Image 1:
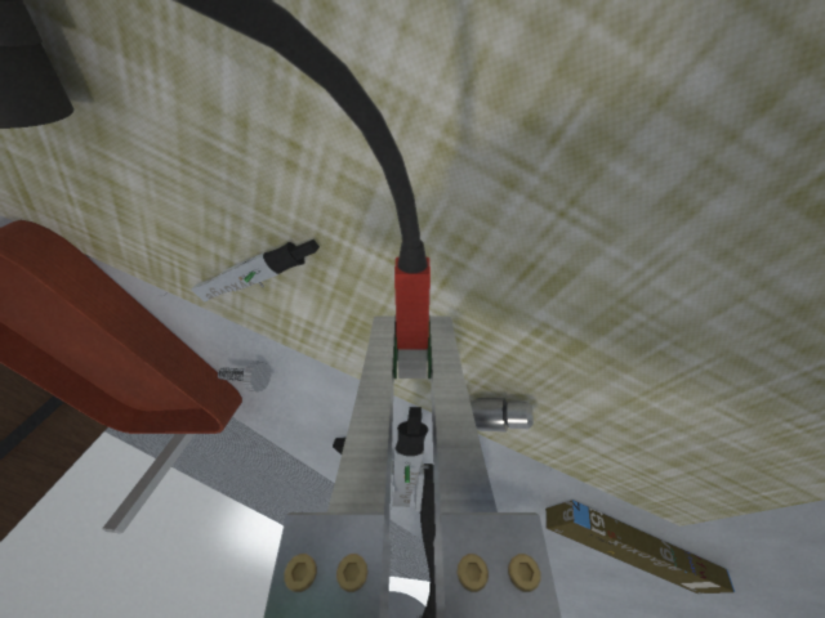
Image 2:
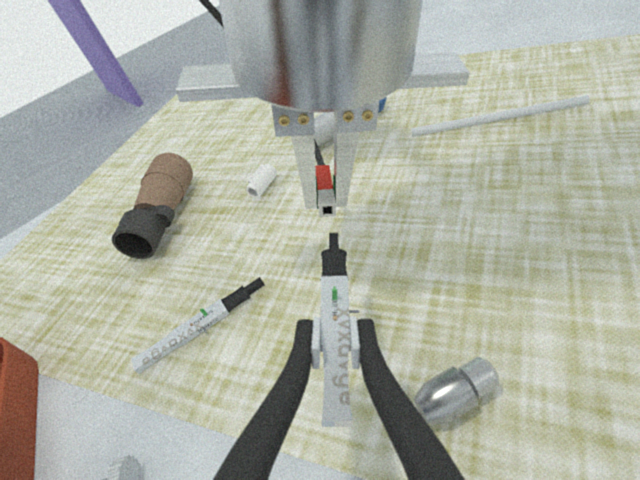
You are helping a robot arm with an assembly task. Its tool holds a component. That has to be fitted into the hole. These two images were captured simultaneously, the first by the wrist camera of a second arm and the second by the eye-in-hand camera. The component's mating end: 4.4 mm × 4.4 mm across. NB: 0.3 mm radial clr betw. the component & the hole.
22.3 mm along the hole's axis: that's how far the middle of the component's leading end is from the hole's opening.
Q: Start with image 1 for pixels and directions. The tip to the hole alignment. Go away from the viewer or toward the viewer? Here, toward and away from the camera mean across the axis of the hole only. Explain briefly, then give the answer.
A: Image 1: tip at (415, 412), hole at (412, 367)
Image 2: tip at (333, 235), hole at (327, 210)
Let g be the gap along the axis, d the offset away from image 1's camera, and s the offset to the right in image 1
s ≈ 1.1 mm
In image 1 it looks 15.5 mm out along the axis: 0.65 g - 0.76 d + 0.01 s = 15.5
In image 2 it looks 12.5 mm out along the axis: 0.6 g + 0.8 d + 0.06 s = 12.5
Solving: g = 22.4 mm, d = -1.2 mm
Answer: Away
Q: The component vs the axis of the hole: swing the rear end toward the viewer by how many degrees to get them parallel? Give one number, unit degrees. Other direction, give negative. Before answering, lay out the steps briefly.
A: Tip at (415, 412)
50 mm back along its center line: (405, 471)
If it were straight, that would be at (415, 477)
The difference has a component of 4.8 px away from the viewer
At about 2.24 px/mm, that's 4.8 / 2.24 = 2.1 mm
Its rear end leans asin(2.1 / 50) = 2° that way, so its tip points toward the viewer
Answer: 2
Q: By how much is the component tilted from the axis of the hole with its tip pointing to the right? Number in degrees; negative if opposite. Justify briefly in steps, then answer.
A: Tip at (415, 412)
50 mm back along its center line: (405, 471)
If it were straight, that would be at (415, 477)
The difference has a component of 9.2 px to the left
At about 2.23 px/mm, that's 9.2 / 2.23 = 4.1 mm
Its rear end leans asin(4.1 / 50) = 5° that way, so its tip points to the right
Answer: 5
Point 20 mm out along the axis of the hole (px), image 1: (412, 405)
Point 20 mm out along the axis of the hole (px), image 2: (330, 235)
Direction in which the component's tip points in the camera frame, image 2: [0.01, -0.68, 0.73]
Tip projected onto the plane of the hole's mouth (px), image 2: (329, 208)
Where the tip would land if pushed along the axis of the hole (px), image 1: (416, 370)
